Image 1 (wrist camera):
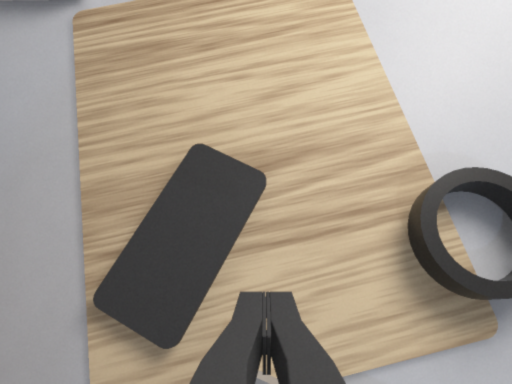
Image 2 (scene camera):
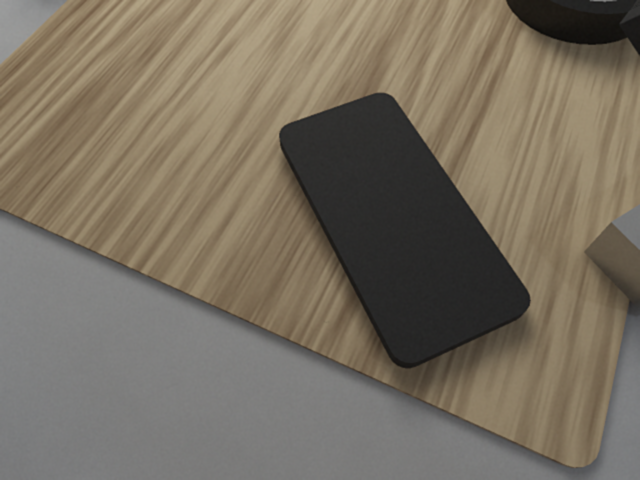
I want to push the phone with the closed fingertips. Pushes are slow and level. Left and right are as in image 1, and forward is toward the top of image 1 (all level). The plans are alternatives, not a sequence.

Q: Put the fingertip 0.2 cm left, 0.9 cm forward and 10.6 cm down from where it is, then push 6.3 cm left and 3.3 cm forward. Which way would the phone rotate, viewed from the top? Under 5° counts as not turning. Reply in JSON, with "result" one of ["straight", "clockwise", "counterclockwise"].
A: {"result": "clockwise"}

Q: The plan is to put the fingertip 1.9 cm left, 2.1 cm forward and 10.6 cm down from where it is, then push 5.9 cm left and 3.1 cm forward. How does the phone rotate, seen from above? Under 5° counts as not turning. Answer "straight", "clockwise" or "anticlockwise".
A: clockwise

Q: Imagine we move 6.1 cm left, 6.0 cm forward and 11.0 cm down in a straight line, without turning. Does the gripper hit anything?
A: Yes.
